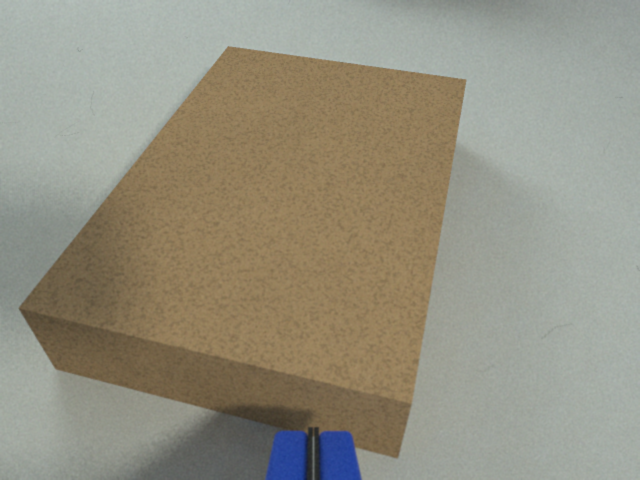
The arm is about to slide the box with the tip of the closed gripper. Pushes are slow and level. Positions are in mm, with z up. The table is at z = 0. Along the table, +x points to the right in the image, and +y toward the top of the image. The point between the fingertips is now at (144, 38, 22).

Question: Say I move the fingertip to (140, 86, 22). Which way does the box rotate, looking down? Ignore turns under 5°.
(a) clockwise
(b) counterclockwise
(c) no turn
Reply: c

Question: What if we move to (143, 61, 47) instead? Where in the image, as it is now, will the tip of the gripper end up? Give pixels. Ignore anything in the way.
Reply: (307, 288)

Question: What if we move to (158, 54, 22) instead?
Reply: (374, 383)

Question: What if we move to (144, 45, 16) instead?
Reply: (314, 433)
